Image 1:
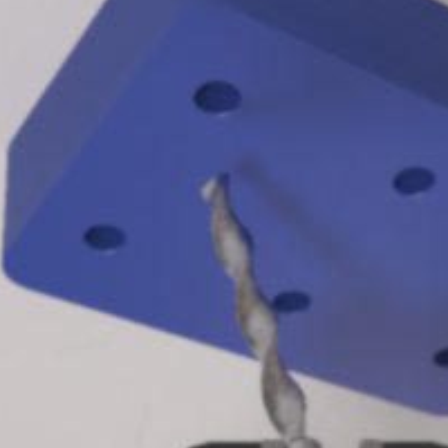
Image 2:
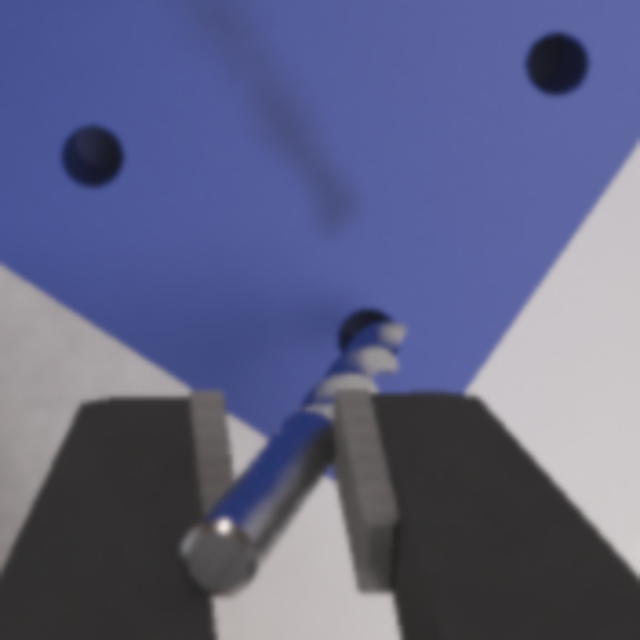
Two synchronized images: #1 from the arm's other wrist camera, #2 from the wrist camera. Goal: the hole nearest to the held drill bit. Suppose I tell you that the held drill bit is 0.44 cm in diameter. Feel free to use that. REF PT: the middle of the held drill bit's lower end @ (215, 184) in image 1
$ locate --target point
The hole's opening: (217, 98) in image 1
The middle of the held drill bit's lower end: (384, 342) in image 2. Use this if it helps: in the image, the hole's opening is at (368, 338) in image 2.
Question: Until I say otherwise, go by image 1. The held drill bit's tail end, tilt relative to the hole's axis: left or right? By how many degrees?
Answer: right, 11 deg

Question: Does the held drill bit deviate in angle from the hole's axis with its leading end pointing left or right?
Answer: left

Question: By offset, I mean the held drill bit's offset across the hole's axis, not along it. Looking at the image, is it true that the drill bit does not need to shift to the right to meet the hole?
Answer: No

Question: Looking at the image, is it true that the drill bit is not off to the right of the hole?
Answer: Yes
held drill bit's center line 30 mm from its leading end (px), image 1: (282, 394)
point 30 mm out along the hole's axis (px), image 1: (227, 301)
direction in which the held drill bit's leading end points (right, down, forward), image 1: [-0.29, -0.81, 0.50]
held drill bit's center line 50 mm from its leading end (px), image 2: (274, 487)
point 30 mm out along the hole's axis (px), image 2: (388, 409)
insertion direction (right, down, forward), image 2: [-0.01, -0.18, 0.98]
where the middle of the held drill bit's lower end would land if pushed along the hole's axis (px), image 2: (376, 318)
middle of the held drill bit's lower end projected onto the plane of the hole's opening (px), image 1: (211, 110)

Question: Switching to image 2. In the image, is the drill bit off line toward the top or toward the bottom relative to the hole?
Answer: Toward the top

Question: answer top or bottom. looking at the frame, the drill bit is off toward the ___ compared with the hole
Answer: top
